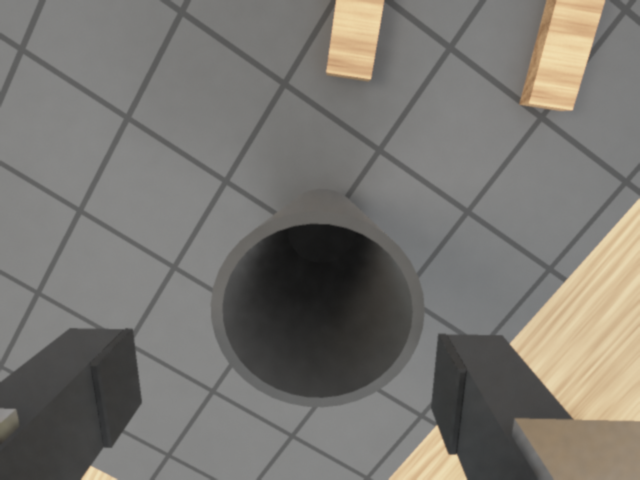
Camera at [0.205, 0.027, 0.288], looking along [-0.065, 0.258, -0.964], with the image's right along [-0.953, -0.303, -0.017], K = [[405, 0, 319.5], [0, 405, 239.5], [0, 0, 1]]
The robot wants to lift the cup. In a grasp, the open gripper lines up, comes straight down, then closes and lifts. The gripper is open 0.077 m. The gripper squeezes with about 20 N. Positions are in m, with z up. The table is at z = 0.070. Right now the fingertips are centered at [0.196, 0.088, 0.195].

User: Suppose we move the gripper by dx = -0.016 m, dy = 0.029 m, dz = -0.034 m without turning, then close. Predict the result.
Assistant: It slips out as the fingers close.

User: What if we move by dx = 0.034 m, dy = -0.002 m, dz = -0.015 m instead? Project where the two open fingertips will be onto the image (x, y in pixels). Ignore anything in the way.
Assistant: [48, 297] and [314, 301]

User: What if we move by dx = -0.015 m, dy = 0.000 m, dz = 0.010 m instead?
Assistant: [181, 408] and [504, 414]

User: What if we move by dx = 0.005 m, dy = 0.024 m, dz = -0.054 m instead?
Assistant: [176, 336] and [366, 339]

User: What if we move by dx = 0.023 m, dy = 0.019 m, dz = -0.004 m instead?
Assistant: [51, 391] and [326, 396]

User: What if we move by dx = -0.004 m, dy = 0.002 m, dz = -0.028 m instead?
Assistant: [189, 325] and [422, 329]

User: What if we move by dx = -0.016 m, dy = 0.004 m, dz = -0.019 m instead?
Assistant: [215, 357] and [461, 361]

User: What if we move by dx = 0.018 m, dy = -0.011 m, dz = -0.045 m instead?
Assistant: [150, 254] and [365, 257]

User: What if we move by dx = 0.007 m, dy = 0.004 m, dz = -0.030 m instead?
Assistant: [155, 319] and [385, 322]
